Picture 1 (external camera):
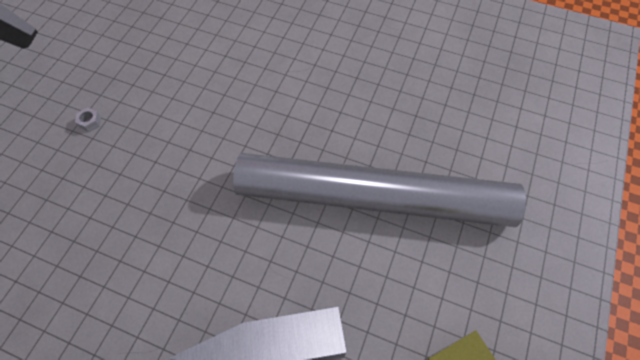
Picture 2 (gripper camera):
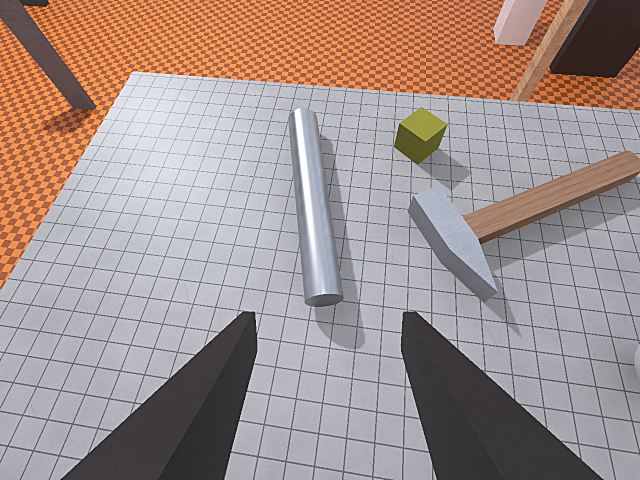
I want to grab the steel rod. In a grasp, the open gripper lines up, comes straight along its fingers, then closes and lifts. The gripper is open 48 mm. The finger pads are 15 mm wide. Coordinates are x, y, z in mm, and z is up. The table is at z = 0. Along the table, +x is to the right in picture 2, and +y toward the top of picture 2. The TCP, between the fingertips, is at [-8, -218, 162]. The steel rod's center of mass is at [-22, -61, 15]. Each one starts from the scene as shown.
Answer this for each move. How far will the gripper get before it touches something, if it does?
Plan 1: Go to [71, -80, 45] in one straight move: All the way
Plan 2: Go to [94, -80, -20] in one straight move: About 181 mm
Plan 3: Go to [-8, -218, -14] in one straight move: About 158 mm
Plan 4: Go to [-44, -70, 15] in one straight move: About 184 mm
